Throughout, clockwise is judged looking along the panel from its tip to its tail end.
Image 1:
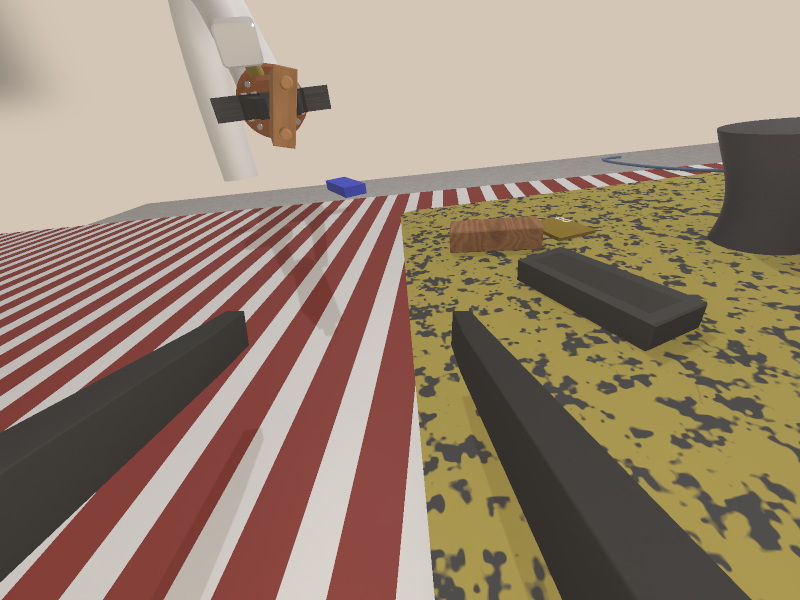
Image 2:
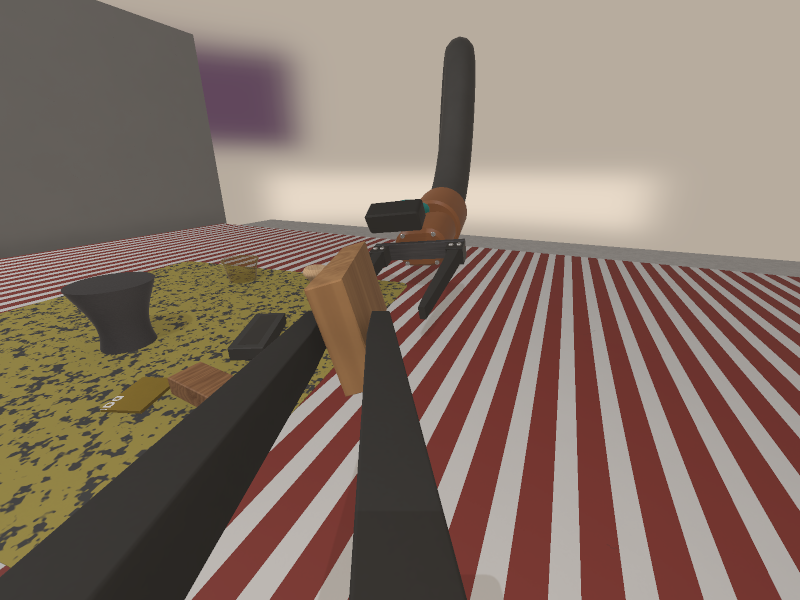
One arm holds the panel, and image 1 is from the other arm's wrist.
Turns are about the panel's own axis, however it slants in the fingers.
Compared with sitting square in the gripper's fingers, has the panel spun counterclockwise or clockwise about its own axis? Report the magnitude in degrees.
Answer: Clockwise, 16°
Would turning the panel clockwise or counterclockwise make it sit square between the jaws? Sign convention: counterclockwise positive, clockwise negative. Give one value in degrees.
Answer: 16
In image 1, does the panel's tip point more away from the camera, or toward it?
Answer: Toward
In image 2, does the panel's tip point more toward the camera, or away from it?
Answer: Away
